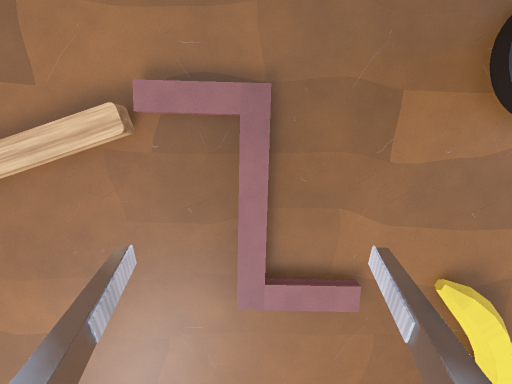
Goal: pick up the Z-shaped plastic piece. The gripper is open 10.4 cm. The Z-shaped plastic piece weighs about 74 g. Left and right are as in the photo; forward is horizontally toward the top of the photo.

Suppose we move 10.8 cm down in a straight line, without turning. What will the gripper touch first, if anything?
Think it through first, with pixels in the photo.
Path of the gripper's tip: (252, 254) to (253, 204)
Height above the table: 10.2 cm to -0.6 cm
After 10.0 cm, a finger hits the table at (321, 212).
Answer: The table
